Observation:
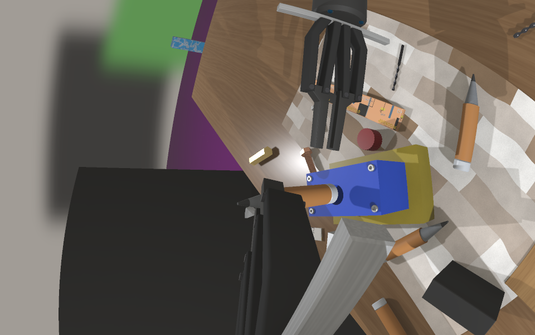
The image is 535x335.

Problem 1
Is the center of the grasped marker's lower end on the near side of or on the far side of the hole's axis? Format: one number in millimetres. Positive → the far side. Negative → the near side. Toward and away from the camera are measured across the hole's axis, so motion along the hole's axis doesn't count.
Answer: -6
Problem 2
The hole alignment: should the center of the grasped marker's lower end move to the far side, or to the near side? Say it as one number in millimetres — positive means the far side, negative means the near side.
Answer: 6
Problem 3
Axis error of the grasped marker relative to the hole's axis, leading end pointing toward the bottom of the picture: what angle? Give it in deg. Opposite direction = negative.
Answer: -2.2
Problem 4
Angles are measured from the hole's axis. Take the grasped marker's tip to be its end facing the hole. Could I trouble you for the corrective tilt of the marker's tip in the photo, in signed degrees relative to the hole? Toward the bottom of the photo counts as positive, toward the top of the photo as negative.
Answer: +2.2°
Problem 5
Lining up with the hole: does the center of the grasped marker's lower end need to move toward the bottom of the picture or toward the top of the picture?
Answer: Down
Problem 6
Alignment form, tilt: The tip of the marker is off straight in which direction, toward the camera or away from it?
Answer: The tip is off straight by 3.0° away from the camera.
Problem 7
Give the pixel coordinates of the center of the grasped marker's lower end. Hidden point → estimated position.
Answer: [331, 193]
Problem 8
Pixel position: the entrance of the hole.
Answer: [335, 194]
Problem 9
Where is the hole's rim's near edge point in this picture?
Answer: [343, 194]
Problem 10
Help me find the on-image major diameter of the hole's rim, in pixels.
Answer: 20 px
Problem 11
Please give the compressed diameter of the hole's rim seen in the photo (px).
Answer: 15 px
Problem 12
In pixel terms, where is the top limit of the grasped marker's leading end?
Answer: [330, 184]
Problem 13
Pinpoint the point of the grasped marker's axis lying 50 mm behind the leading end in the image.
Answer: [286, 198]
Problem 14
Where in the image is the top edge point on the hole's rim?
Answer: [335, 184]
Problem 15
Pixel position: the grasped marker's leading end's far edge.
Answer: [324, 193]
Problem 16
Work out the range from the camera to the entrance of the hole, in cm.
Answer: 23.3 cm
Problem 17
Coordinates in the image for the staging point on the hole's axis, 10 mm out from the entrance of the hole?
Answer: [328, 195]
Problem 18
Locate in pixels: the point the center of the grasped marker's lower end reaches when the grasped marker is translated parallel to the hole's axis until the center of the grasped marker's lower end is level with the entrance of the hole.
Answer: [340, 192]
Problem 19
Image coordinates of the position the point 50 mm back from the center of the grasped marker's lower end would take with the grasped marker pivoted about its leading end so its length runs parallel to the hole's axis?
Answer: [284, 196]
